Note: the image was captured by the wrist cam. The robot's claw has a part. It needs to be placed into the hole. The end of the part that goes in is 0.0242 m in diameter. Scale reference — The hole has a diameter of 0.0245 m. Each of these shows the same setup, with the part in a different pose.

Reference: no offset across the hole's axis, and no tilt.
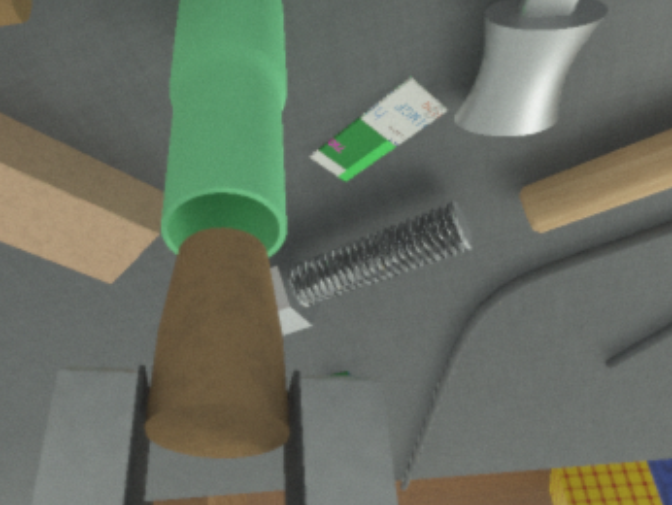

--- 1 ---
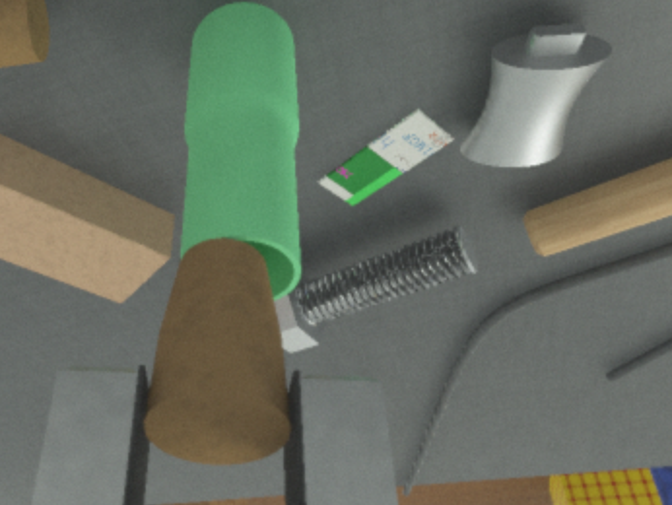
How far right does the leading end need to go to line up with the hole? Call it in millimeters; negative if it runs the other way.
3.8
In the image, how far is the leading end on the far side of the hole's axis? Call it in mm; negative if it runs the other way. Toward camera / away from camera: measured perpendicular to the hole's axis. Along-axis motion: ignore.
-4.6
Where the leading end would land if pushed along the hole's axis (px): (222, 261)

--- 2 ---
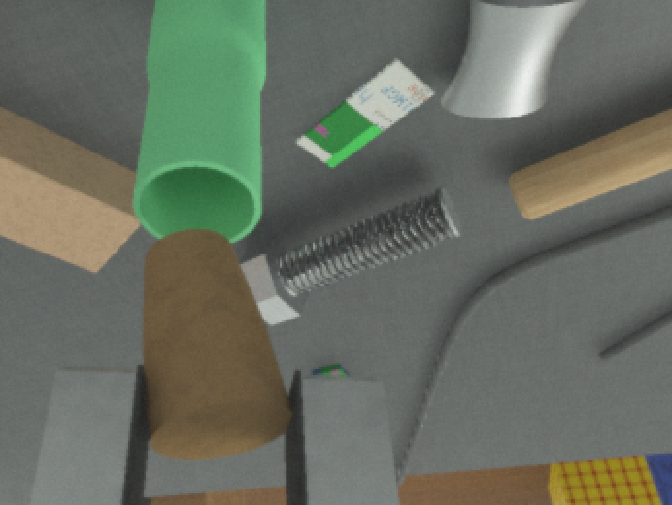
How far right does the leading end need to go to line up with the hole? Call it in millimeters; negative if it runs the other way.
1.0
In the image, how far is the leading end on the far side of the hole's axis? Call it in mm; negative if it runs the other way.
5.5
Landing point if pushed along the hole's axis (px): (191, 225)
